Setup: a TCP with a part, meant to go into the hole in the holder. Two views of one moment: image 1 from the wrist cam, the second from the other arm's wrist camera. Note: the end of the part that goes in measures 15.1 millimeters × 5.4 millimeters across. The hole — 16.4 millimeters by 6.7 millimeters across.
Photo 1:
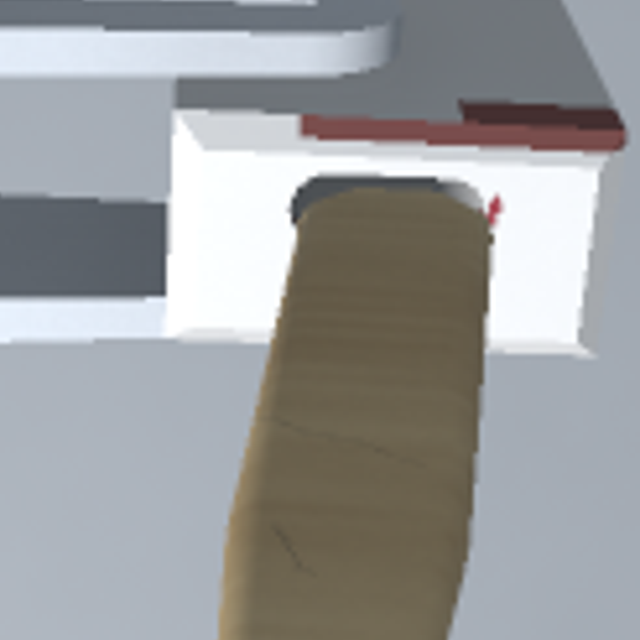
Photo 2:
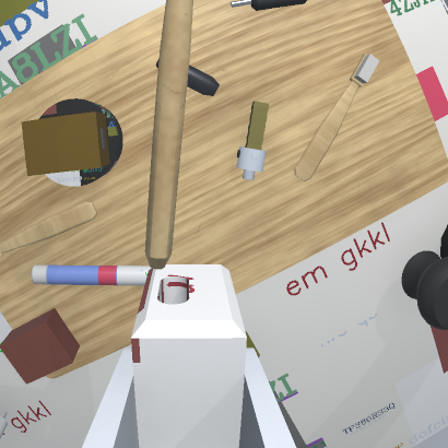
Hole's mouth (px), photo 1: [388, 213]
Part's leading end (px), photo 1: [399, 207]
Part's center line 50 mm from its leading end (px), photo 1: [336, 612]
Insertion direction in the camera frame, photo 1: [-0.03, -0.42, 0.91]
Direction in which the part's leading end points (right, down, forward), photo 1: [0.12, -0.49, 0.86]
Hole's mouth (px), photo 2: [174, 289]
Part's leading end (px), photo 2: [157, 259]
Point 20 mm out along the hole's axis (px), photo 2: [172, 198]
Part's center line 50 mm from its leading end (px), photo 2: [177, 15]
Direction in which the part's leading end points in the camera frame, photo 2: [-0.09, 0.91, 0.41]
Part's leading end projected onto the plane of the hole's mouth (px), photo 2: [158, 289]
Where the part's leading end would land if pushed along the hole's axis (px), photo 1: [393, 174]

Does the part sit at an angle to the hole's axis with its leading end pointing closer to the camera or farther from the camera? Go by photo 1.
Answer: Closer

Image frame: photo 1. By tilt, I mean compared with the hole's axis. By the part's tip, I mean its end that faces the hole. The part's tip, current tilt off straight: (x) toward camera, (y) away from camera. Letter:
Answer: x

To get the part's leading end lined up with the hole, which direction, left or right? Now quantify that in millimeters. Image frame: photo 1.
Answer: Left, 1.0 mm

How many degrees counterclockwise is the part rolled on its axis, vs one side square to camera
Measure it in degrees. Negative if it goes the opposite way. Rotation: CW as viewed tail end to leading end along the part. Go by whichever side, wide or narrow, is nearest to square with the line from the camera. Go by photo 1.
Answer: 6

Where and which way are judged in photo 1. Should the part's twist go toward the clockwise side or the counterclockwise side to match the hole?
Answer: clockwise

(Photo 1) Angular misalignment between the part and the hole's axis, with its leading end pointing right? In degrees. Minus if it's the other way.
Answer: 10

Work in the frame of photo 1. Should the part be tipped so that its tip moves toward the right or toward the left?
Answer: Its tip should move toward the left.

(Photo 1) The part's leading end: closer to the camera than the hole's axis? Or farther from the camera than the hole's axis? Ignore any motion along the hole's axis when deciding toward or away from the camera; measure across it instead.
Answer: Closer

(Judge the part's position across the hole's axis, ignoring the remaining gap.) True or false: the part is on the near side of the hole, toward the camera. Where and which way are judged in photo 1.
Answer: True
